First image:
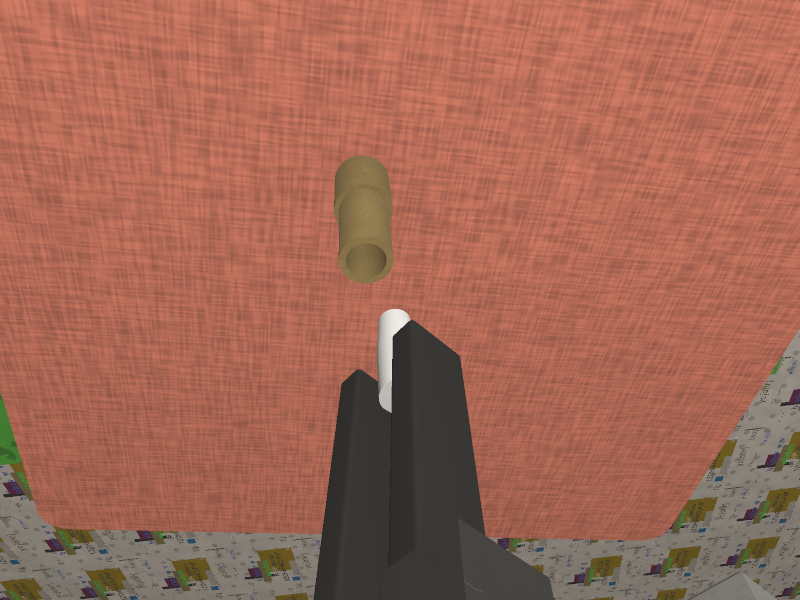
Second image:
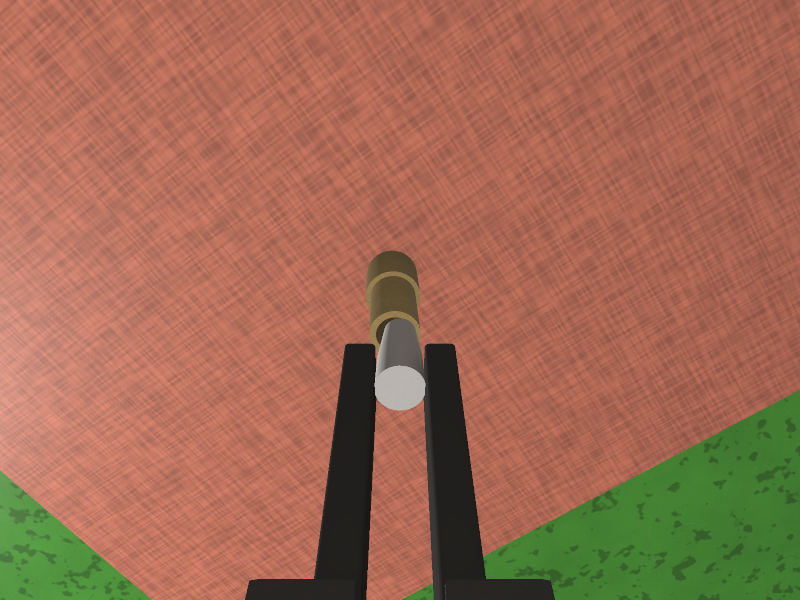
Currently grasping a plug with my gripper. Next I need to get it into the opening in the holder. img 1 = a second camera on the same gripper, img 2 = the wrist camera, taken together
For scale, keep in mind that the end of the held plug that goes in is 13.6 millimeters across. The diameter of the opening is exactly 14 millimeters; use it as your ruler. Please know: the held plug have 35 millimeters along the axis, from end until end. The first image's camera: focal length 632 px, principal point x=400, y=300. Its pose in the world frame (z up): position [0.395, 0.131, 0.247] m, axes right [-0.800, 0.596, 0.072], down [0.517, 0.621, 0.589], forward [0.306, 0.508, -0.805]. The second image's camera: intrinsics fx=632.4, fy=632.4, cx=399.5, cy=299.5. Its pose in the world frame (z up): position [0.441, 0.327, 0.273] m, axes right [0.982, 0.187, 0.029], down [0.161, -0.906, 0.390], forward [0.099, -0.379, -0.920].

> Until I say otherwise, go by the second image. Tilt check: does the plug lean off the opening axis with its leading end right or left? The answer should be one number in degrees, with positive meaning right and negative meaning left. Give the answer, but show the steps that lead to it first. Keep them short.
Leading end at x=400, y=332
30 mm back along its center line: x=400, y=379
If it were straight, that would be at x=403, y=378
The difference has a component of 3.1 px left
At about 3.52 px/mm, that's 3.1 / 3.52 = 0.9 mm
Its back end leans asin(0.9 / 30) = 2° that way, so its leading end points right
=> 2
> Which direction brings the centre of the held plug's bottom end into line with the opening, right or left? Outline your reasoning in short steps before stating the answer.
Leading end at x=400, y=332, opening at x=394, y=334
Gap along the axis ≈ 23.3 mm
Pushed straight in, it lands at x=398, y=304
Its miss has a component of 4.9 px right
Scale that way ≈ 2.74 px/mm
Offset = 4.9 / 2.74 = 1.8 mm
=> left
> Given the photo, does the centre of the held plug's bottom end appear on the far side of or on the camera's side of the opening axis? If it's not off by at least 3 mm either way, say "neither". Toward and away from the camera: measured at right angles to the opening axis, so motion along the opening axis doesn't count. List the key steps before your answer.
The second image: leading end at x=400, y=332, opening at x=394, y=334
The first image: leading end at x=394, y=321, opening at x=366, y=260
Let g be the gap along the axis, d the offset away from the second image's camera, and s the offset to the right in the second image
s ≈ 1.8 mm
In the second image it looks -0.6 mm out along the axis: 0.44 g + 0.9 d - 0.01 s = -0.6
In the first image it looks 20.3 mm out along the axis: 0.54 g - 0.55 d + 0.64 s = 20.3
Solving: g = 23.2 mm, d = -12.0 mm
=> camera's side
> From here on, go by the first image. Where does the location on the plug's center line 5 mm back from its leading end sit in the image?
x=395, y=331
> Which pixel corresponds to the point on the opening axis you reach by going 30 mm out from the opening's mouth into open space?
x=369, y=313
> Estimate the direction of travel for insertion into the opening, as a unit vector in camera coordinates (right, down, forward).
[-0.07, -0.59, 0.80]
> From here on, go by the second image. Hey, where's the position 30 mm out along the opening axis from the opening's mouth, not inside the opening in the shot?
x=396, y=375
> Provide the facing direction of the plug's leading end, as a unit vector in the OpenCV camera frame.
[0.00, -0.40, 0.92]
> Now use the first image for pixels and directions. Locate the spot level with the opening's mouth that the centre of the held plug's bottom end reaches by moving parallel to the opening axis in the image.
x=390, y=281
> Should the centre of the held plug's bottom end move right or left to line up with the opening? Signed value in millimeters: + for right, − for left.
-7.7
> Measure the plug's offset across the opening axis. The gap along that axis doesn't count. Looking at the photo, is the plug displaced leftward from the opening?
No
